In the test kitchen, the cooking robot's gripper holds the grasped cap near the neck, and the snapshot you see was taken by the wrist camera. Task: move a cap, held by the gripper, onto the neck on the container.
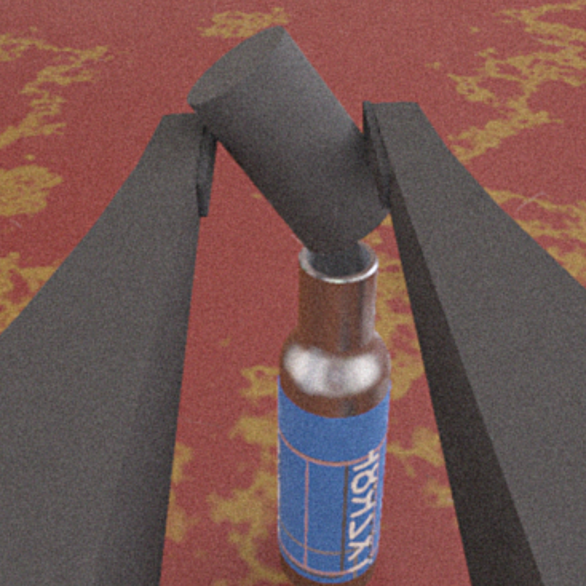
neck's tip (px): (338,257)
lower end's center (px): (351,214)
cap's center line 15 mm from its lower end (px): (285,129)
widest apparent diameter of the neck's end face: 79 px
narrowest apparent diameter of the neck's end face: 46 px
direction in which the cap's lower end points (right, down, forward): [0.59, 0.74, 0.31]
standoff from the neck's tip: 8.3 mm
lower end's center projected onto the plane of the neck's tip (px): (349,266)
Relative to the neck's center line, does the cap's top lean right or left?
left
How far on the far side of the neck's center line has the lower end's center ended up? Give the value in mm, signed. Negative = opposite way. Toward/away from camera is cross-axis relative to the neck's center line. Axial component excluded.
-2.0
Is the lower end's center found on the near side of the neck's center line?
yes
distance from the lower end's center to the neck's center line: 2.6 mm
